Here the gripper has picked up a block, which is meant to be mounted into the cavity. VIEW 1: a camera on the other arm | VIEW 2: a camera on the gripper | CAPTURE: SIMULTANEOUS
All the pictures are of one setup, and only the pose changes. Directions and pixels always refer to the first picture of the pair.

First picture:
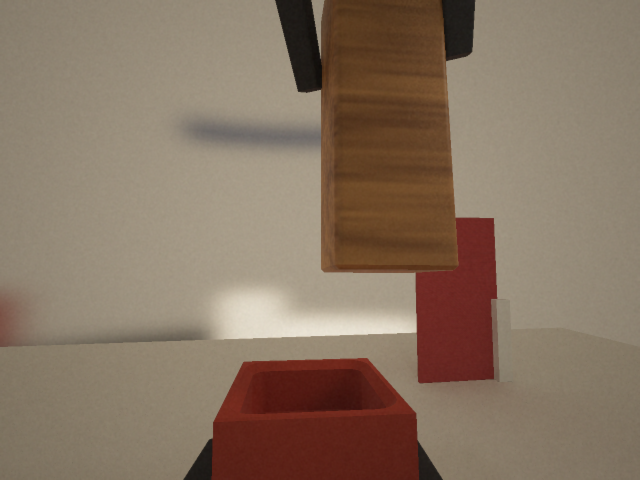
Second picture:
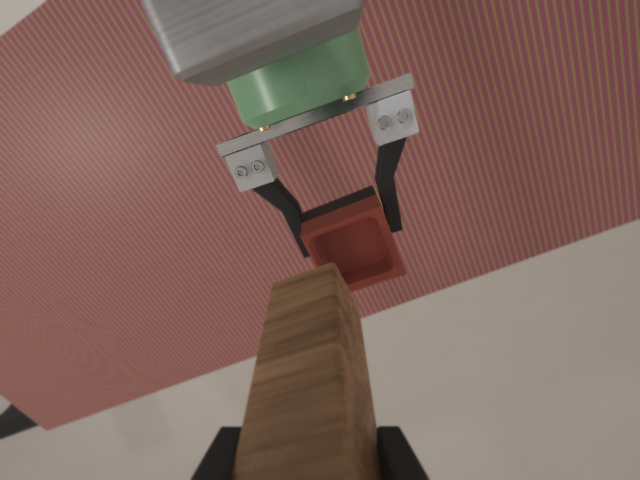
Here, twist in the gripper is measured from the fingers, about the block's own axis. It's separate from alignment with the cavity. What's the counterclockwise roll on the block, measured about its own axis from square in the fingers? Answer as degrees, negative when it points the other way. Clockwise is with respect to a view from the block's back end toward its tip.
25

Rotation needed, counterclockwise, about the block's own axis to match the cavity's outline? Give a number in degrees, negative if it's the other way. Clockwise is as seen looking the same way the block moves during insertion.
-1

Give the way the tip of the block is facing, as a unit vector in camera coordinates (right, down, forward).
[0.00, 0.99, -0.14]

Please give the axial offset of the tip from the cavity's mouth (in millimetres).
26

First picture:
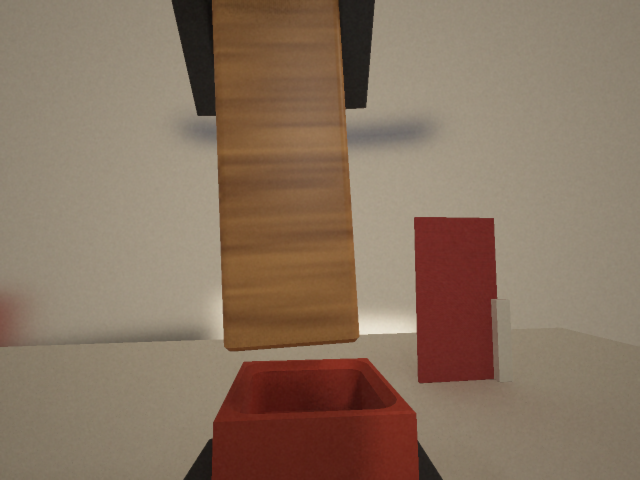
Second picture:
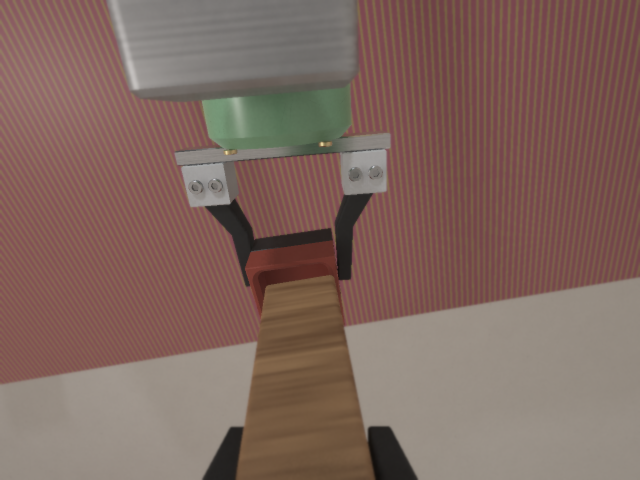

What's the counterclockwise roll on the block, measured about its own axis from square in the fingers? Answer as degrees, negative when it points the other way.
9

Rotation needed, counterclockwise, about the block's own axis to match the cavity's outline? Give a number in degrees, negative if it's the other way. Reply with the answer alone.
0

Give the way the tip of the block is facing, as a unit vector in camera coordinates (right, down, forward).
[0.05, 1.00, -0.07]

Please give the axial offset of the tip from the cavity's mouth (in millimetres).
12

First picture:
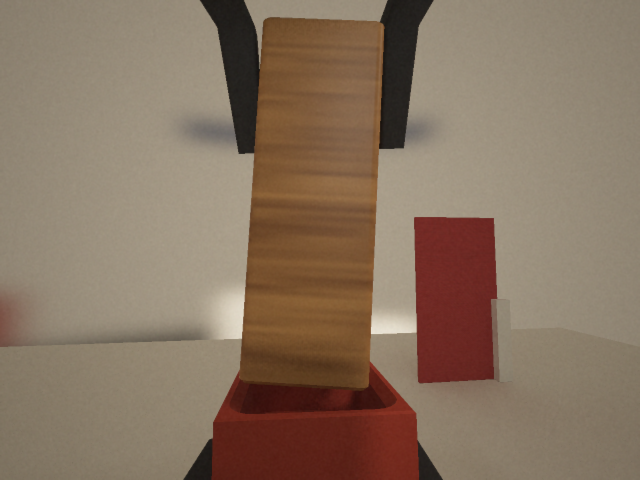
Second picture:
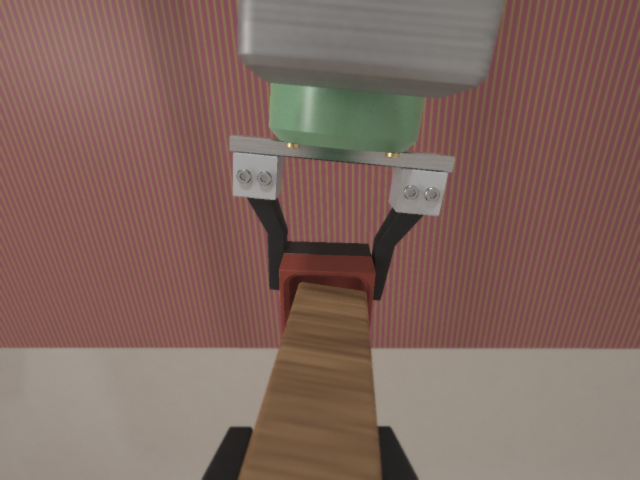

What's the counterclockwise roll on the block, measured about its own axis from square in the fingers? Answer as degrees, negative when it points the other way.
-6

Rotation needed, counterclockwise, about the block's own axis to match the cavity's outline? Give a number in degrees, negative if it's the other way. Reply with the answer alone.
5

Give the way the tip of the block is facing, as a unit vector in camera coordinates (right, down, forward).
[-0.05, 1.00, -0.06]

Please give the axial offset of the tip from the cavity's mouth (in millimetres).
4

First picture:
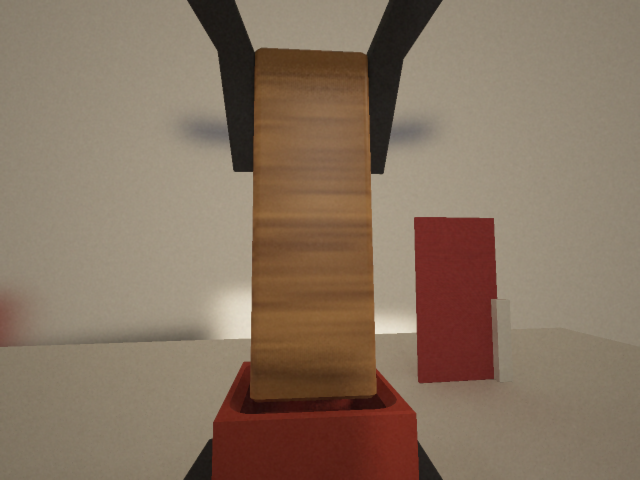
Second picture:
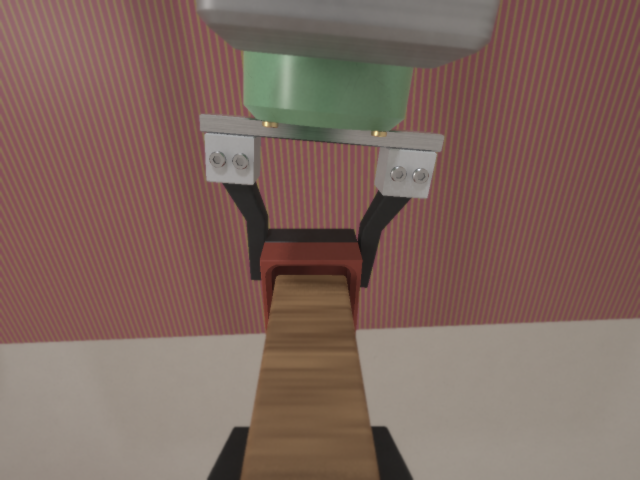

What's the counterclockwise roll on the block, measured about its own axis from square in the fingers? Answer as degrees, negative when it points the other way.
0

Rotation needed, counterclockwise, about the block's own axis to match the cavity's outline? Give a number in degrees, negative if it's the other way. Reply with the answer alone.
0

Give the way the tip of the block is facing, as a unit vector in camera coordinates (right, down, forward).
[0.01, 0.99, -0.11]

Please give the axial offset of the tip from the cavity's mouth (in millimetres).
0

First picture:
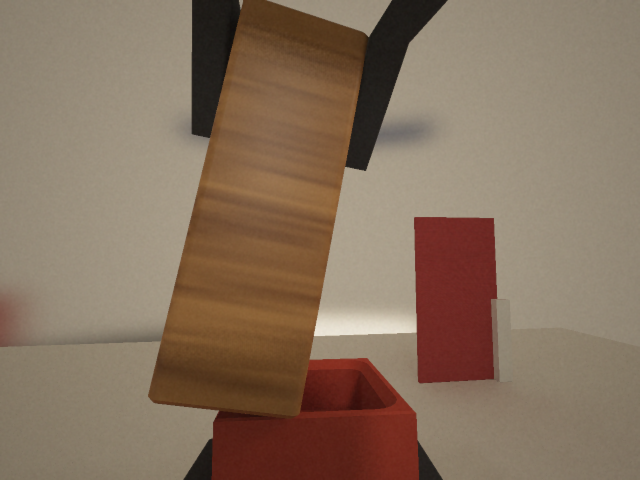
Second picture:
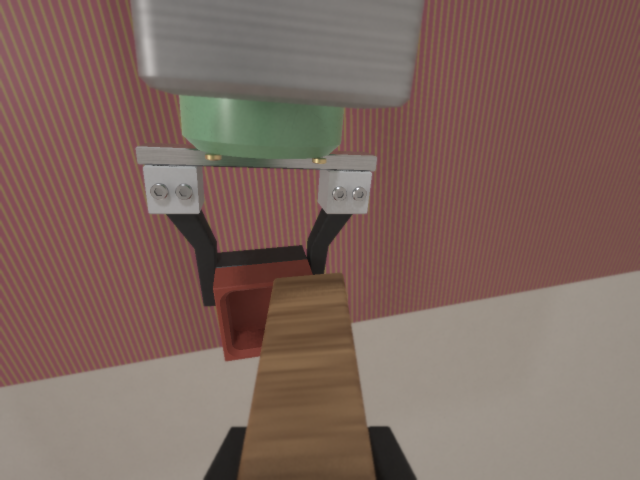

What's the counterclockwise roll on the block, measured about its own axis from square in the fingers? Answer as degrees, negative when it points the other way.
6

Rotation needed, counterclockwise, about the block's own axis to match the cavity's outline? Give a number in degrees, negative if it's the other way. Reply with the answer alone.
-6

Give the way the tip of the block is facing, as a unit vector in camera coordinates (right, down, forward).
[-0.19, 0.97, -0.12]

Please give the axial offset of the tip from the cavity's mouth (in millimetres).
3
